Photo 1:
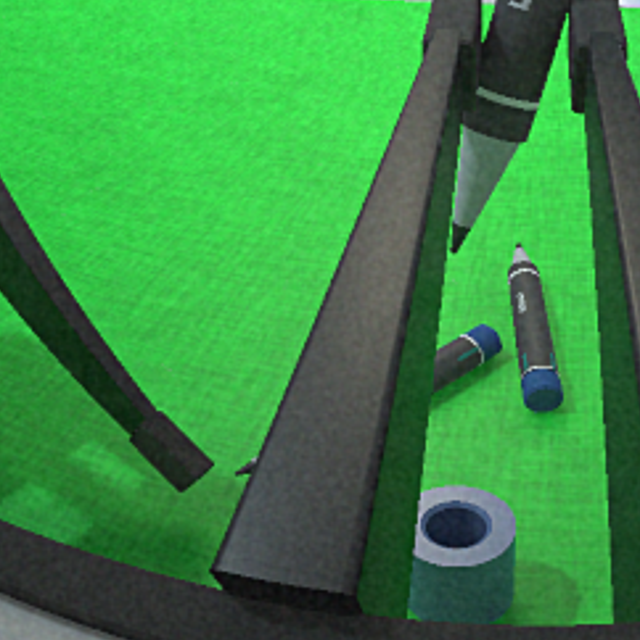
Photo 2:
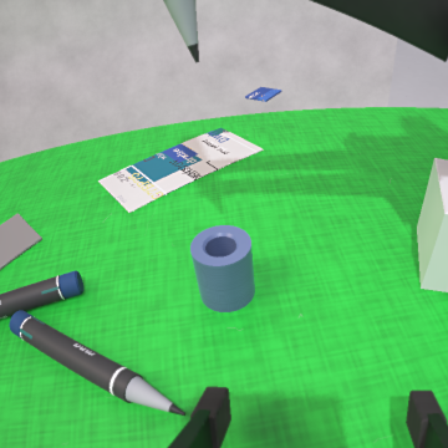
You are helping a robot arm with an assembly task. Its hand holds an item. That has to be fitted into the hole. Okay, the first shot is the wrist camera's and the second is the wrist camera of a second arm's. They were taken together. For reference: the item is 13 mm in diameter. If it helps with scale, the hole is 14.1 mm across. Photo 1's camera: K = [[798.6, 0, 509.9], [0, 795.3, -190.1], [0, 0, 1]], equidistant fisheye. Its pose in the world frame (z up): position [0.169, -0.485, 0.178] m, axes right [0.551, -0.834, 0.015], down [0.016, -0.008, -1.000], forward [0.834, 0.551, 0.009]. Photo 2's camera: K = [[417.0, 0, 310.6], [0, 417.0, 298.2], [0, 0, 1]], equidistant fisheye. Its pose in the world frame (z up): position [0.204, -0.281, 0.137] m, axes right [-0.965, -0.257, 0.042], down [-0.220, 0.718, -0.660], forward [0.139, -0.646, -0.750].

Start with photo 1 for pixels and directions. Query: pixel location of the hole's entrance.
(456, 524)

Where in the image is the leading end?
(453, 252)

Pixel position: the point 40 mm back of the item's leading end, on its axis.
(516, 56)

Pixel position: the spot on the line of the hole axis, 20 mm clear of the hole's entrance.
(454, 473)

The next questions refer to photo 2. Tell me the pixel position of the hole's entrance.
(220, 244)

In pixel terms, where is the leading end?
(197, 62)

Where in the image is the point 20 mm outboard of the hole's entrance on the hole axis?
(215, 208)

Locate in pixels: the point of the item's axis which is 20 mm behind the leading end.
(182, 8)

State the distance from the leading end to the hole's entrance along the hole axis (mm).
81.8 mm

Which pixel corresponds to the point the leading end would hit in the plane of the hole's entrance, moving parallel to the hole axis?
(218, 244)

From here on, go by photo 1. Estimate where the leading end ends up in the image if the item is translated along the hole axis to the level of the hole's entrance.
(459, 522)

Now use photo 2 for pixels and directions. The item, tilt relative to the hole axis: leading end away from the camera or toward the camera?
toward

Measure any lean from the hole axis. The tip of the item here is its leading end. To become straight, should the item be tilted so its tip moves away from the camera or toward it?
It should be tilted so its tip moves away from the camera.

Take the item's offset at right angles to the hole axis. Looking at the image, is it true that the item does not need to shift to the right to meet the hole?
No

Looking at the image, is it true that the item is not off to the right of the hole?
Yes
